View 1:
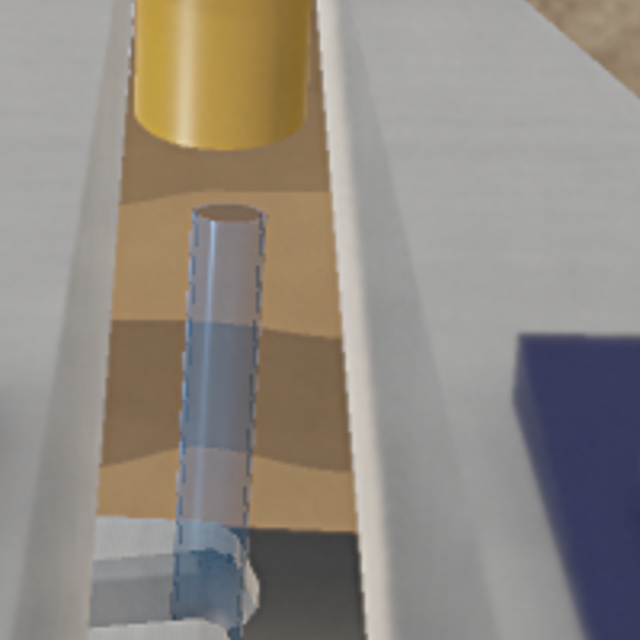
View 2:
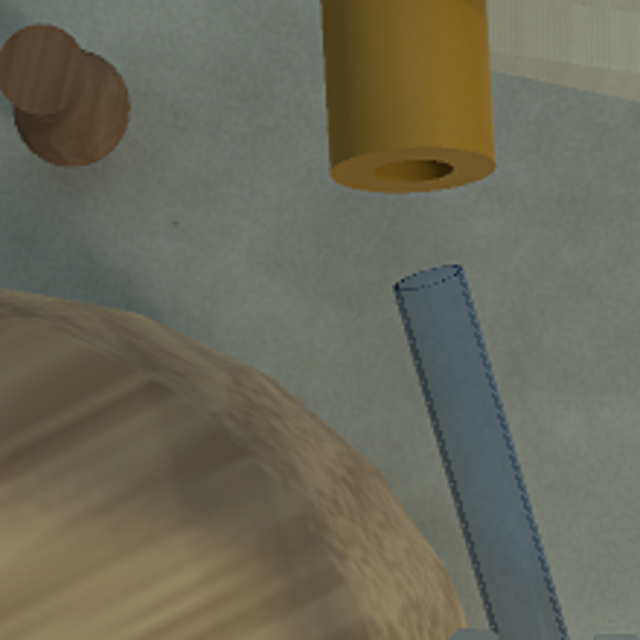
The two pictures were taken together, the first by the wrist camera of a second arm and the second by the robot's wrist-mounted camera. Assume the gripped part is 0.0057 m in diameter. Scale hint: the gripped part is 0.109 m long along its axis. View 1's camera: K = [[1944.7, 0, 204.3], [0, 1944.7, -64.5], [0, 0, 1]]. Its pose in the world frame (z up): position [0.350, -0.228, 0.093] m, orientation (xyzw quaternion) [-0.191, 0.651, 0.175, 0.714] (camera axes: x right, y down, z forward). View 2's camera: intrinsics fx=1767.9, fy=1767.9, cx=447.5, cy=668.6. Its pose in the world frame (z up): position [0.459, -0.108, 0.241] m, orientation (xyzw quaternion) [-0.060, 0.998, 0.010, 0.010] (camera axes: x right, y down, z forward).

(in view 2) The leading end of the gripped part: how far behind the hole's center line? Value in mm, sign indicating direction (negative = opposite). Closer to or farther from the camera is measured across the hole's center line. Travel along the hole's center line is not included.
0.9

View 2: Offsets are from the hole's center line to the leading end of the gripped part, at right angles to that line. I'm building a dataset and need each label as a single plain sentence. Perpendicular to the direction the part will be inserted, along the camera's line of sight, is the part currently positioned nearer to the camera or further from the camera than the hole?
It is positioned further from the camera.
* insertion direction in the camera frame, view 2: [-0.05, -1.00, -0.01]

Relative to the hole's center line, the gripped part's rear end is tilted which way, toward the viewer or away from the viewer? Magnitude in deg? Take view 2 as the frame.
1° toward
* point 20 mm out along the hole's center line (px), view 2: [427, 429]
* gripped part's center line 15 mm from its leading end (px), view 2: [480, 462]

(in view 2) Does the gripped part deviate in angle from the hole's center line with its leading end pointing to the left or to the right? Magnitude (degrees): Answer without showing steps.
13° left

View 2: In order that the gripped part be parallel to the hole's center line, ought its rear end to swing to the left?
yes
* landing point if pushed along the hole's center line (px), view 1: [232, 116]
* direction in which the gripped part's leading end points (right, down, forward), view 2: [-0.27, -0.96, 0.00]
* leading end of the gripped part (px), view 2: [428, 278]
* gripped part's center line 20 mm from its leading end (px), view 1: [215, 464]
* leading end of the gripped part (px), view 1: [229, 213]
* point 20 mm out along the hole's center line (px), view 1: [214, 342]
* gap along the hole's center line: 8.1 mm
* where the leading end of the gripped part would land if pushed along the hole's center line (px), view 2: [422, 173]
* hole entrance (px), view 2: [413, 171]
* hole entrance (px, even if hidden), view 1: [220, 111]

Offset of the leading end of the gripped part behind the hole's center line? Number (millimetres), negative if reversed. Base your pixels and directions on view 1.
-0.8

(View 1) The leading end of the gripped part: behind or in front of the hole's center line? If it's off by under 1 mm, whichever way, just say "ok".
ok
